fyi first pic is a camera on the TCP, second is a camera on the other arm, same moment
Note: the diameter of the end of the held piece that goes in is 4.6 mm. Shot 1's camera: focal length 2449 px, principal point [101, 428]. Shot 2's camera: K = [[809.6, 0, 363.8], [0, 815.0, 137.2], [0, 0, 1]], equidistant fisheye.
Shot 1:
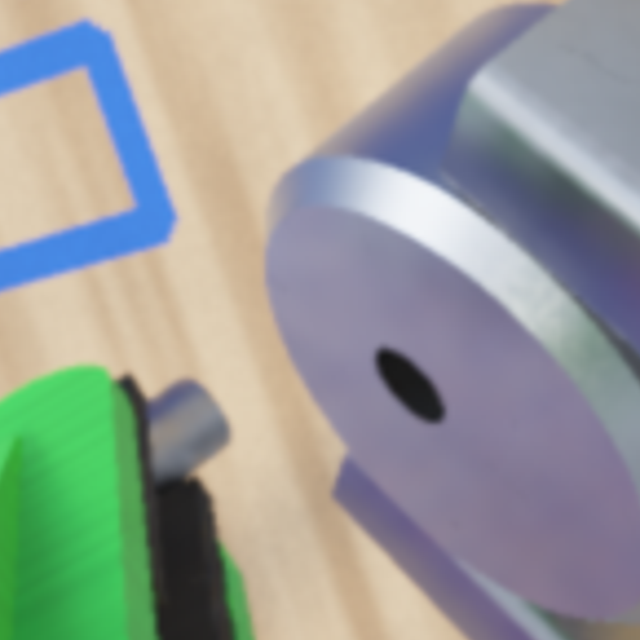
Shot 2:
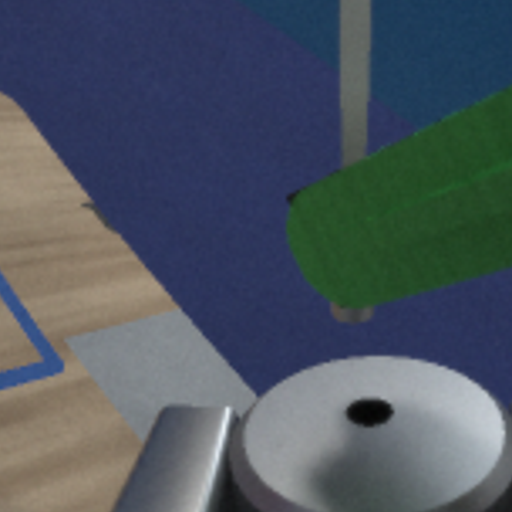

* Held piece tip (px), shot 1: [205, 410]
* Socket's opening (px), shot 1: [409, 385]
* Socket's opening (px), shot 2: [369, 411]
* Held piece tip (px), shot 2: [352, 314]
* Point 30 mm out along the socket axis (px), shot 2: [360, 153]
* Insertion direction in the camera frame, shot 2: [0.03, 0.95, 0.31]
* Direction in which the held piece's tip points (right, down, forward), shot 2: [-0.01, 0.97, 0.25]
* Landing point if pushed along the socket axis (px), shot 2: [355, 377]
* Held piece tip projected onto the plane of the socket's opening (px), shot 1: [317, 315]

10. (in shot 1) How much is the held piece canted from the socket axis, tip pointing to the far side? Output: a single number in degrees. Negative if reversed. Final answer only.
2

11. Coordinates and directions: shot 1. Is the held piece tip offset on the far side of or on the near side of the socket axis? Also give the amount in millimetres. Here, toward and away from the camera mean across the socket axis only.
Far side, 3 mm

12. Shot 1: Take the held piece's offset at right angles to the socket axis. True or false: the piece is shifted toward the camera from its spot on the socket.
False

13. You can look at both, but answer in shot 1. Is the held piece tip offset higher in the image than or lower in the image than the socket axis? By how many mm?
Higher, 6 mm

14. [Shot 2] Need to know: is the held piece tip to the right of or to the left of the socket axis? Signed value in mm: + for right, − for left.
-1
